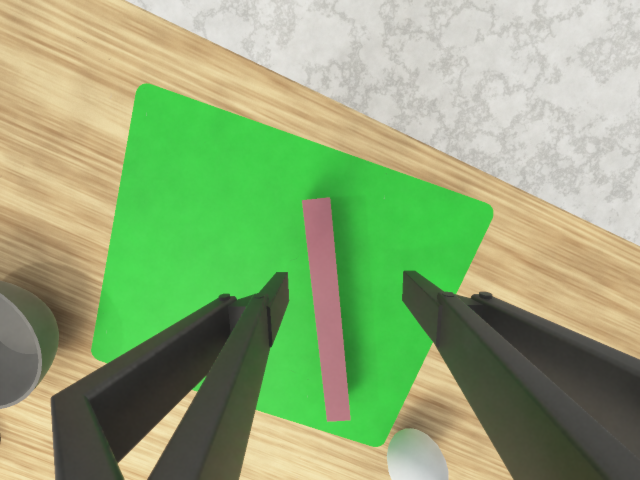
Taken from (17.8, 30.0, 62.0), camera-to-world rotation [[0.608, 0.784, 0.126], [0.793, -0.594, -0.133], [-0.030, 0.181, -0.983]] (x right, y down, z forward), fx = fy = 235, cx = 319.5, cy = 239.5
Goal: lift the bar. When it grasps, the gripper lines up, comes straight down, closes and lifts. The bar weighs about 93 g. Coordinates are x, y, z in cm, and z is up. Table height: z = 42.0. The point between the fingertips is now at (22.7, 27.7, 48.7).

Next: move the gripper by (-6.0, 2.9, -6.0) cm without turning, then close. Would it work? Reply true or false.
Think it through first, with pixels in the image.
Open fingertips: (282, 181) and (367, 179)
Their height above the table: 0.7 cm
Way in: clear.
Between the pads: nothing. They close 0.4 cm to the side of it.
Answer: false

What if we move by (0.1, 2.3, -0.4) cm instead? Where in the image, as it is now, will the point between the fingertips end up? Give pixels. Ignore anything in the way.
(376, 263)

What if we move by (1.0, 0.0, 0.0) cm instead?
(355, 299)
